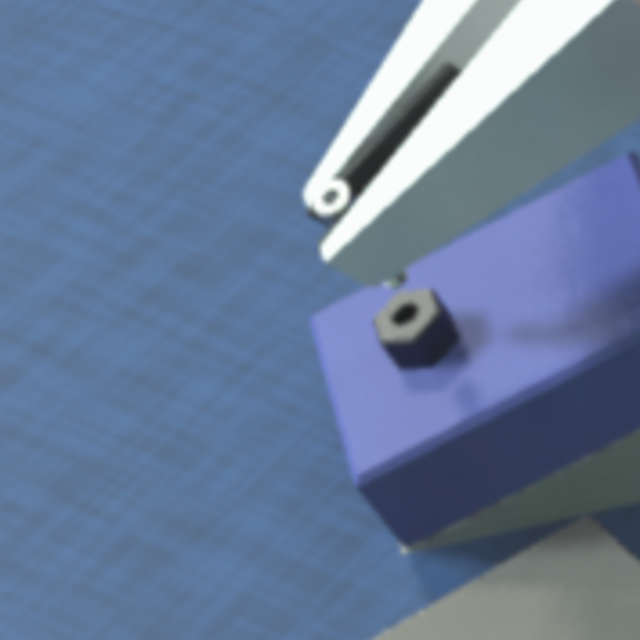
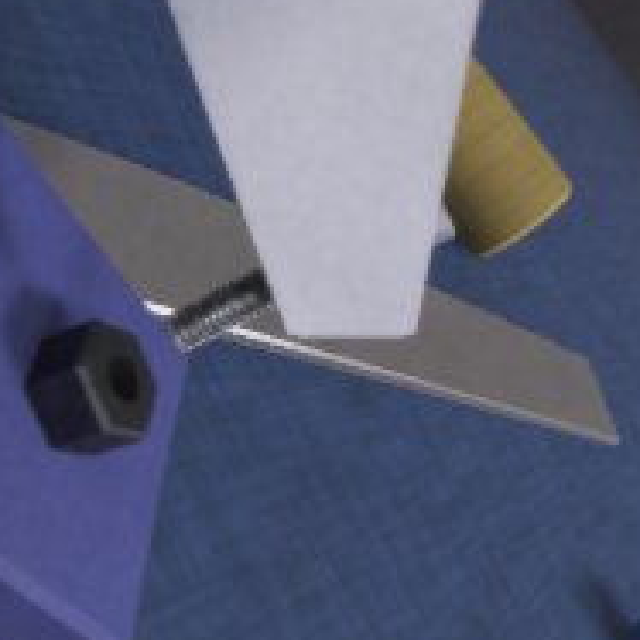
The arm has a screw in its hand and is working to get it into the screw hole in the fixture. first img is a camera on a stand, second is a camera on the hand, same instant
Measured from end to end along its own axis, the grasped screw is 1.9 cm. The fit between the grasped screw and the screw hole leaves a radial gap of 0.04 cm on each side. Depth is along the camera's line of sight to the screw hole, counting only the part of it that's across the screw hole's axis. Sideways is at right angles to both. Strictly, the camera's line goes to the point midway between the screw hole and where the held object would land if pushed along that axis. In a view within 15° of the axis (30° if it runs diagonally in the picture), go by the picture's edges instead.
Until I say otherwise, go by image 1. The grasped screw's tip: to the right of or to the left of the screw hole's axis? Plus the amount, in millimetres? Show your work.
Tip at (397, 278), screw hole at (405, 314)
Gap along the axis ≈ 5.8 mm
Pushed straight in, it lands at (419, 309)
Its miss has a component of 14.5 px to the right
Scale that way ≈ 8.37 px/mm
Offset = 14.5 / 8.37 = 1.7 mm
Answer: 1.7 mm right
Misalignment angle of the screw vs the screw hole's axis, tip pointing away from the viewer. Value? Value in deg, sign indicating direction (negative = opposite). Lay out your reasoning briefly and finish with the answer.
If it were straight, the screw would be seen about 51° from end-on
It's seen about 38° from end-on
Its rear end leans 51 - 38 = 13° toward the viewer, so its tip points away from the viewer
Answer: 13
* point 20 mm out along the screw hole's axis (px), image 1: (327, 206)
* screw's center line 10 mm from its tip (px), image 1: (363, 237)
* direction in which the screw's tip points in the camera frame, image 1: [0.24, 0.46, 0.86]
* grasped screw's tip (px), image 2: (176, 333)
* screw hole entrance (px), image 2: (123, 378)
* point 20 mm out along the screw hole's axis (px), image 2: (383, 292)
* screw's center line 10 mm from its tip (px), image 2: (308, 266)
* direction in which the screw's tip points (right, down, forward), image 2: [-0.90, 0.40, 0.15]
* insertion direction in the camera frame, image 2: [-0.93, 0.23, 0.29]
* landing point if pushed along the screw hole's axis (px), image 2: (109, 358)
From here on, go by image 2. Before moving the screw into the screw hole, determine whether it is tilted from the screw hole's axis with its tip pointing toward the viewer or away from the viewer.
toward
